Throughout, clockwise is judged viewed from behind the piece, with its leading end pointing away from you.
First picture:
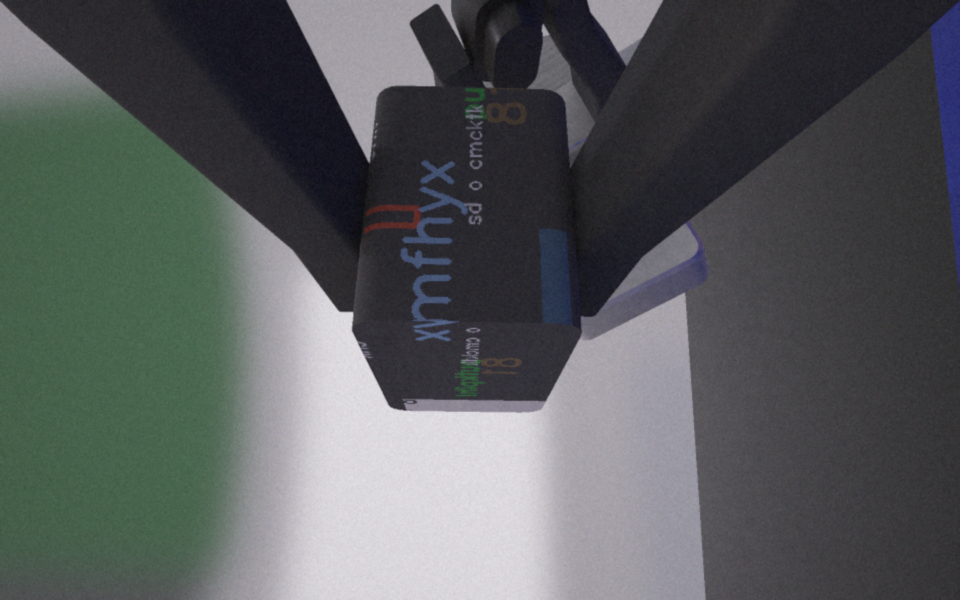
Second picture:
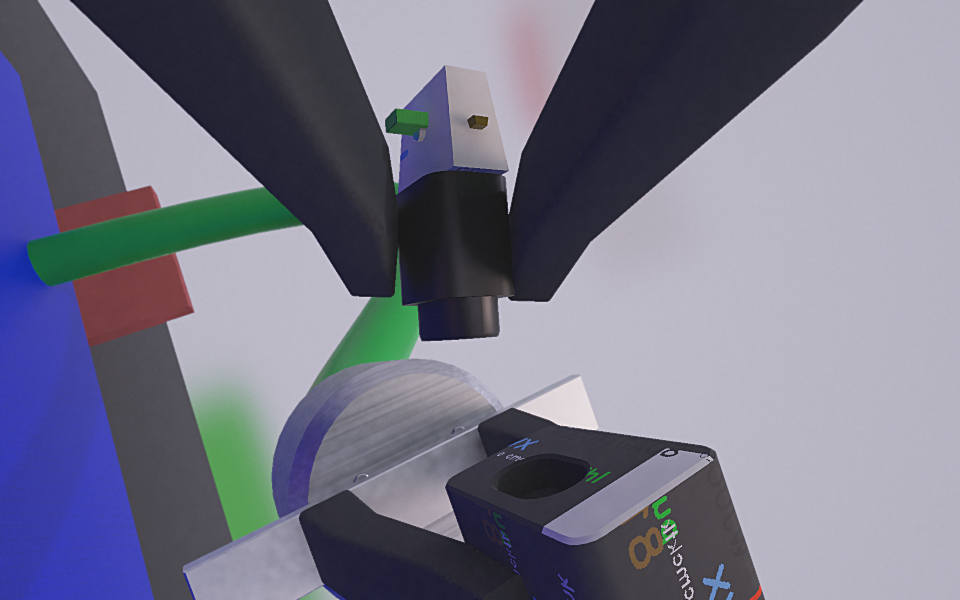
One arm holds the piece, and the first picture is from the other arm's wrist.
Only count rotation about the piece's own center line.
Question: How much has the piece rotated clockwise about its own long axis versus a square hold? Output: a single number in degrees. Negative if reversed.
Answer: -25.5
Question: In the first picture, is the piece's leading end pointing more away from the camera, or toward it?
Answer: Toward
